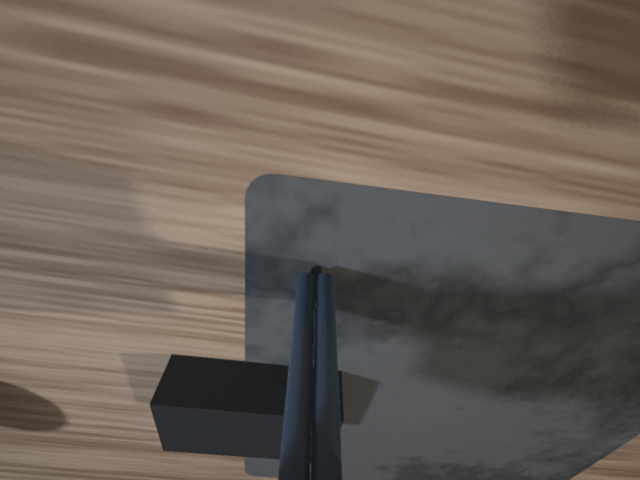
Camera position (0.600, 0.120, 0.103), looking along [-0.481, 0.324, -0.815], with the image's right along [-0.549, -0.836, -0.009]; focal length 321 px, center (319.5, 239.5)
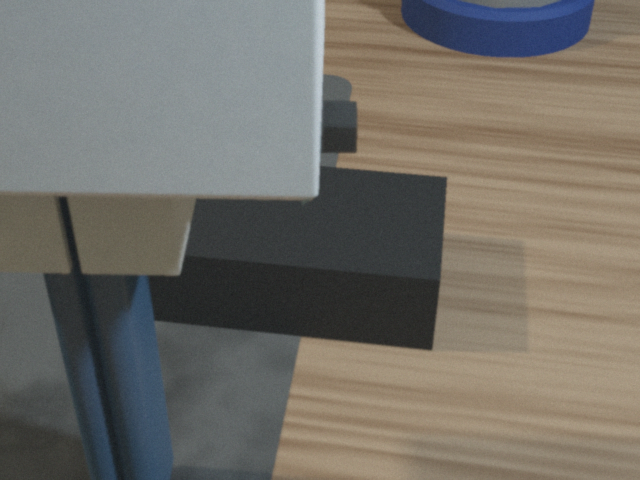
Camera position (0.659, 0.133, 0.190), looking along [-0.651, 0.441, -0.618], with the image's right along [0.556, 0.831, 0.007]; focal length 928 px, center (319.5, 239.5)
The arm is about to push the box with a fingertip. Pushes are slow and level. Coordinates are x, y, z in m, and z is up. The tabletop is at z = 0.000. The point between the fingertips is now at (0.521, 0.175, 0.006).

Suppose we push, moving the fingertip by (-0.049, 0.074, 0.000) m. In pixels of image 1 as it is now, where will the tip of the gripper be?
(255, 395)

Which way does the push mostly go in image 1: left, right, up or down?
down

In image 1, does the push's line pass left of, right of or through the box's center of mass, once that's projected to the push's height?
Through it

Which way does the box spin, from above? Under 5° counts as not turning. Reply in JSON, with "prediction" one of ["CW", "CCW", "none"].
{"prediction": "none"}

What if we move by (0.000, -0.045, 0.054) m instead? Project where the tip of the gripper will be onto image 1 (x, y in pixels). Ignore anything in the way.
(467, 378)

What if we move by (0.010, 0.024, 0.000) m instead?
(254, 299)
